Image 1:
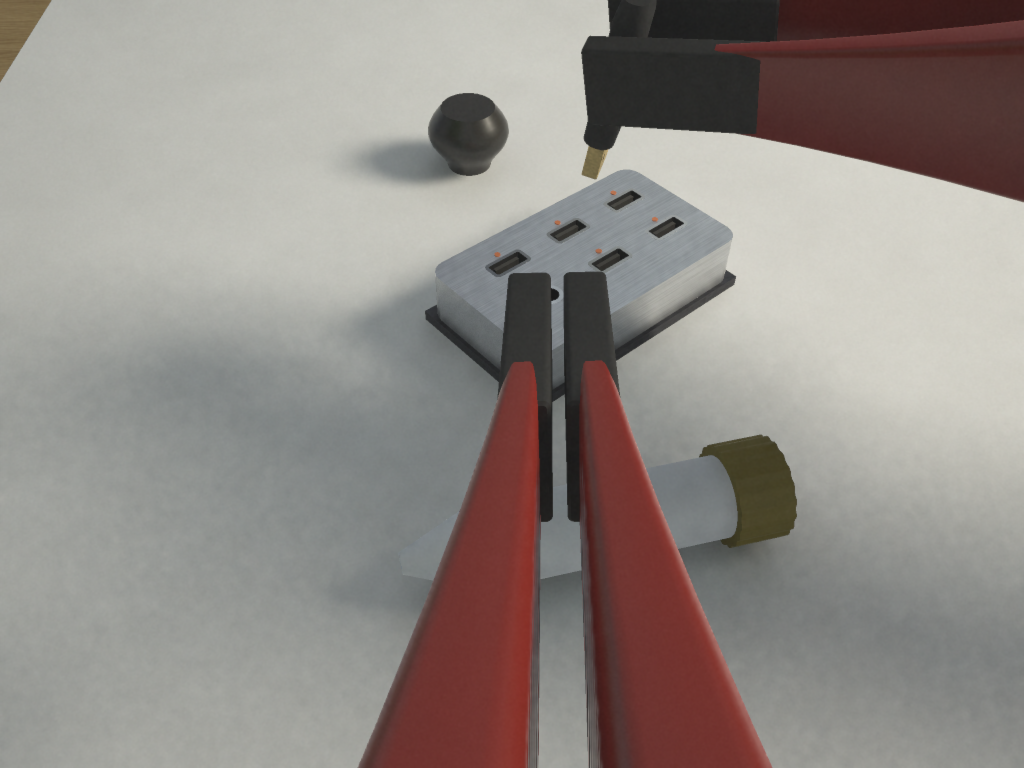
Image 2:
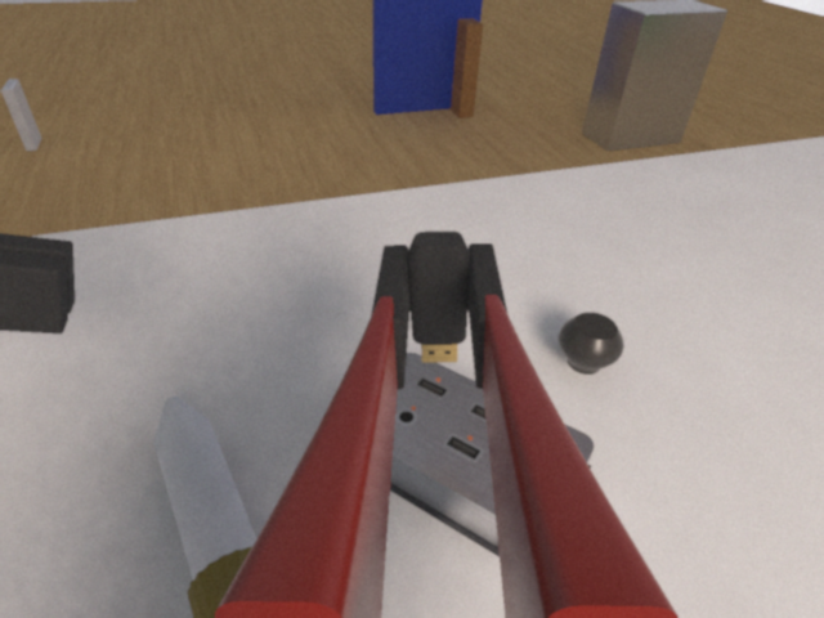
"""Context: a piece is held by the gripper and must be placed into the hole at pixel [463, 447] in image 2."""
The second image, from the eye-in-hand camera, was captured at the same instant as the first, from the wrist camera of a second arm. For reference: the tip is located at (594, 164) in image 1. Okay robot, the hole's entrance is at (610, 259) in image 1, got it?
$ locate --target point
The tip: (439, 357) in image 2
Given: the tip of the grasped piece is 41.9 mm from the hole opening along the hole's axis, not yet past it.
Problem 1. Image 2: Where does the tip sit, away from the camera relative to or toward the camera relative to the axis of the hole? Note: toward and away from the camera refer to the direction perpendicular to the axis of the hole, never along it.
Away
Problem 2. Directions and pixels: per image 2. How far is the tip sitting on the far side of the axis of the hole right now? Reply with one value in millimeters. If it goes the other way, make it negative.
+4
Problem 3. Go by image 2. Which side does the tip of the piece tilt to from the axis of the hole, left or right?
Right
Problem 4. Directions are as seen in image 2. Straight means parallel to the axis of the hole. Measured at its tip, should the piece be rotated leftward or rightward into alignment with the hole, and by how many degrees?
Leftward, 3°
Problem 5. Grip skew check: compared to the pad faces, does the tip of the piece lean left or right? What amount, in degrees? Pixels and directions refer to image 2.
0 degrees
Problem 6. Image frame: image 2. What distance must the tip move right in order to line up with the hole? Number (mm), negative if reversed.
+13
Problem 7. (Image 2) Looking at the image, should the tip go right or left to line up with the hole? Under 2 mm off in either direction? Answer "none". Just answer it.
Right
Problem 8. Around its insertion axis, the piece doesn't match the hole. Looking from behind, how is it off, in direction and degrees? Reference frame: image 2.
Counter-clockwise by 32°
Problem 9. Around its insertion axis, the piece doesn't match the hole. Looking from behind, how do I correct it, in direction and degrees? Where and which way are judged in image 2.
Clockwise by 32°
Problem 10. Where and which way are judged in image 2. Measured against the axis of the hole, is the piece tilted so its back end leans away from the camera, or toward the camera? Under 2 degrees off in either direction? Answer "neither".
Toward
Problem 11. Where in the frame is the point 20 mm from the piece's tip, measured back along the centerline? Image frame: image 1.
(609, 106)
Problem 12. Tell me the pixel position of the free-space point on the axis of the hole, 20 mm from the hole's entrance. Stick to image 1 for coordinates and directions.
(615, 208)
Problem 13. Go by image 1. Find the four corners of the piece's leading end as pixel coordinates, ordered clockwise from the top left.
(592, 149), (607, 154), (596, 180), (580, 175)
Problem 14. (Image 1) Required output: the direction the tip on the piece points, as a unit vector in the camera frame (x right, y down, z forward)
[-0.14, 0.59, 0.80]
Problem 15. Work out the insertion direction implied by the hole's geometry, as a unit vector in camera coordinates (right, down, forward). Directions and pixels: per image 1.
[-0.01, 0.69, 0.73]
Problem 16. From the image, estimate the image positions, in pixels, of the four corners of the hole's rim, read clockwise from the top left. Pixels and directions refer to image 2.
(452, 435), (481, 450), (474, 459), (445, 444)
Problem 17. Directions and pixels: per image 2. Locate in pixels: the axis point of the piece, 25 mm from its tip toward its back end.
(438, 308)
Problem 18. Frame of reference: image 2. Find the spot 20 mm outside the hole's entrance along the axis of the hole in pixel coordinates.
(468, 413)
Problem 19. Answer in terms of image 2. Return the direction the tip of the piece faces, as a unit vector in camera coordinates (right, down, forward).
[0.04, 0.67, 0.74]
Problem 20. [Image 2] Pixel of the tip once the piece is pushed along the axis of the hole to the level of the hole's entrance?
(432, 434)
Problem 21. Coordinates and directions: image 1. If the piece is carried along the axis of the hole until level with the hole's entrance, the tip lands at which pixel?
(584, 279)
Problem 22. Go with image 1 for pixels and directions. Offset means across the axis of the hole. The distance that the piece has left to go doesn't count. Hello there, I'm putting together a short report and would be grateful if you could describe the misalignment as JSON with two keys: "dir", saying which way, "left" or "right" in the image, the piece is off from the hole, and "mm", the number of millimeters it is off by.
{"dir": "left", "mm": 8}
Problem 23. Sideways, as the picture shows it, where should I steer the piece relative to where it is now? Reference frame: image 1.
Further right
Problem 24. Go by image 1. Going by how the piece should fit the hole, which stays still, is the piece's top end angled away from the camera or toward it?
The top end is angled 6 degrees toward the camera.
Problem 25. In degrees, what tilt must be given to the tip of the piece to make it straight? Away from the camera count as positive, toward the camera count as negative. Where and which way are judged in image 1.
-6°
